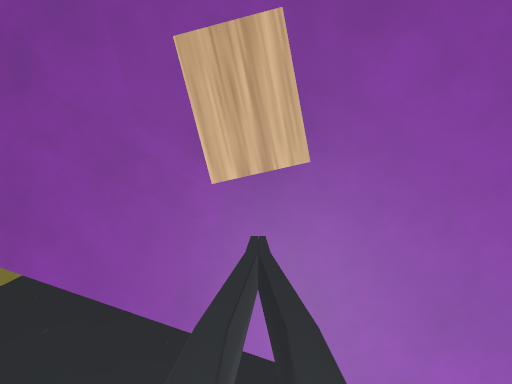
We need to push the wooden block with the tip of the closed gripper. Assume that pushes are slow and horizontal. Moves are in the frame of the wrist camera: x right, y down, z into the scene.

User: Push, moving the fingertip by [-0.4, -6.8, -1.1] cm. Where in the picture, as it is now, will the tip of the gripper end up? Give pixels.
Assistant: [252, 144]

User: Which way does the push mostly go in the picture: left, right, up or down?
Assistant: up

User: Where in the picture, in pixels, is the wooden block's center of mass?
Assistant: [247, 111]

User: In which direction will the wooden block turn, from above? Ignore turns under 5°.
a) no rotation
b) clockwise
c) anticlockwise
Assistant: a
